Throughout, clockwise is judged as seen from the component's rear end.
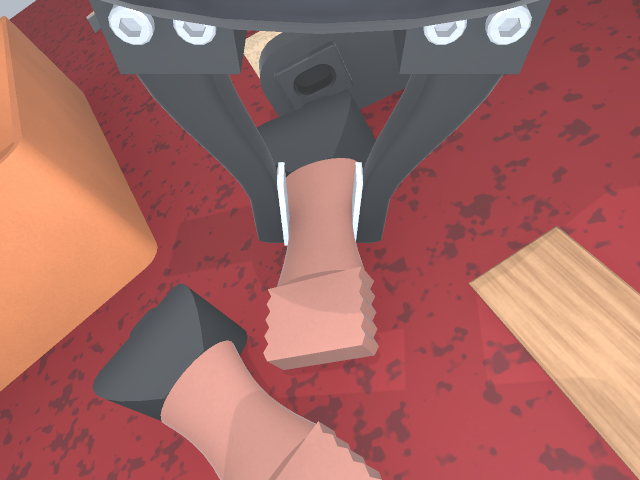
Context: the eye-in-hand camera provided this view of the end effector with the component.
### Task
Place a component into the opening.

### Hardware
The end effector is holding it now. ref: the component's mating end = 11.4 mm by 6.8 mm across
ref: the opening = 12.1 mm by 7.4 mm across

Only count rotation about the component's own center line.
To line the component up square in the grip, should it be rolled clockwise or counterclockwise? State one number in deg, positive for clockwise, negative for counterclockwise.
+27.0

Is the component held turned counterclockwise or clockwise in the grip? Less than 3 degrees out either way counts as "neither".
counterclockwise
